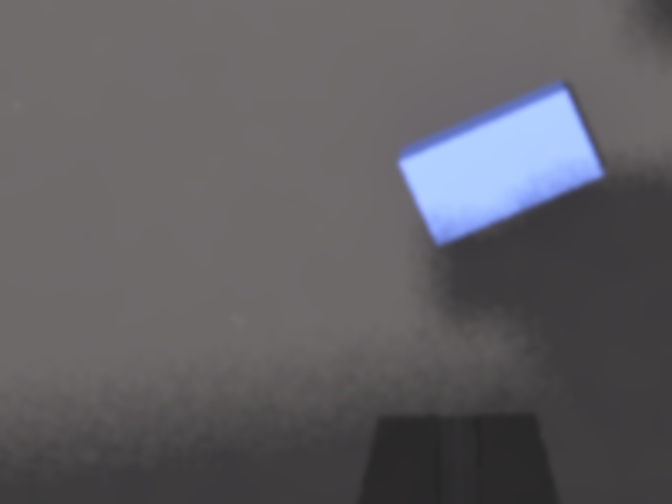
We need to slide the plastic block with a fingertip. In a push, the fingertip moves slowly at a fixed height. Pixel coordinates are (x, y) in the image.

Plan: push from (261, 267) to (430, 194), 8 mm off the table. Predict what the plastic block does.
It slides along with almost no turn.
